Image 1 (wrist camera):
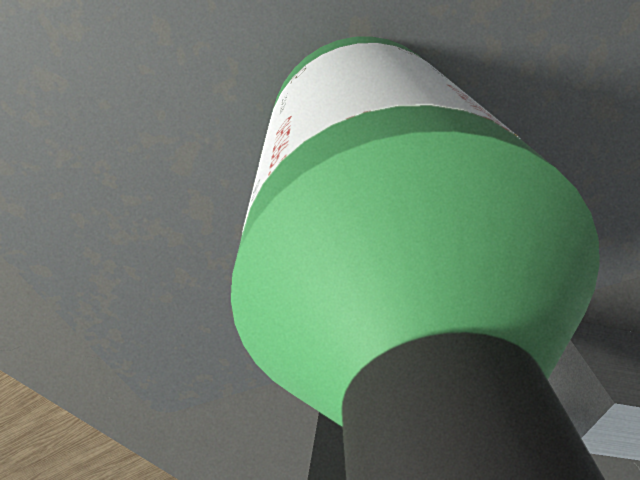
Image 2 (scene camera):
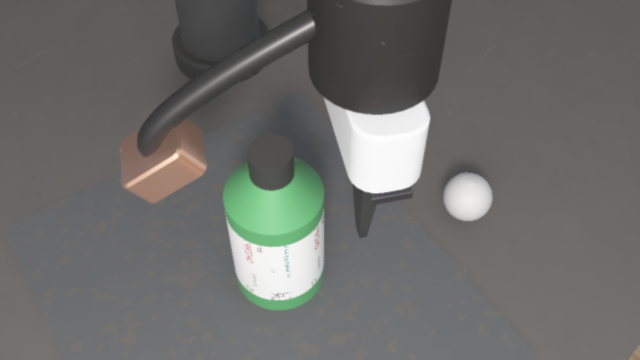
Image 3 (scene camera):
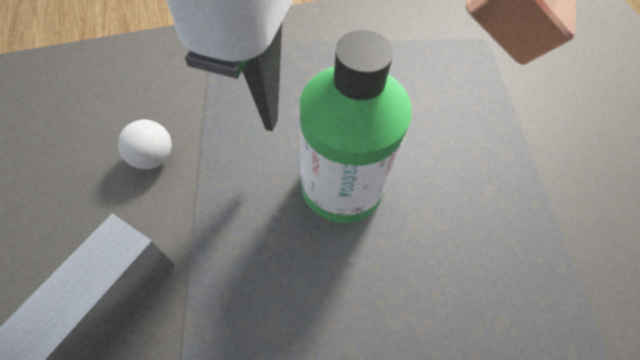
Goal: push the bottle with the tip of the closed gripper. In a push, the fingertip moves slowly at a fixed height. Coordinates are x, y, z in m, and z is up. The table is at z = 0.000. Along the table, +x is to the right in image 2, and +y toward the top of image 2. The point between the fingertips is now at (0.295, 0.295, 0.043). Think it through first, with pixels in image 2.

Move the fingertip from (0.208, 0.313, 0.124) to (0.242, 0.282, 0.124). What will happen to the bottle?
Center of mass: (276, 228)
Path: (226, 136) to (278, 174)
The push is 0.124 m up, and the edge of the base is 0.032 m past the center of mass.
Tipping takes table friction over about 0.3, and most tables have more.
Answer: It starts to tip over.
